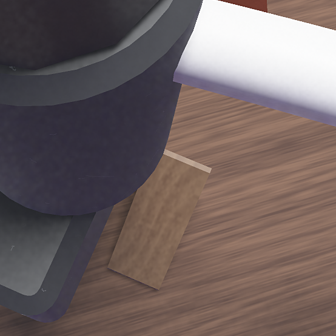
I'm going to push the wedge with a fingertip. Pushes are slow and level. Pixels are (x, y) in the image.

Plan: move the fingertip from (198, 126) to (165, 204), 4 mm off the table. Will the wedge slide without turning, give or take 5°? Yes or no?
Yes
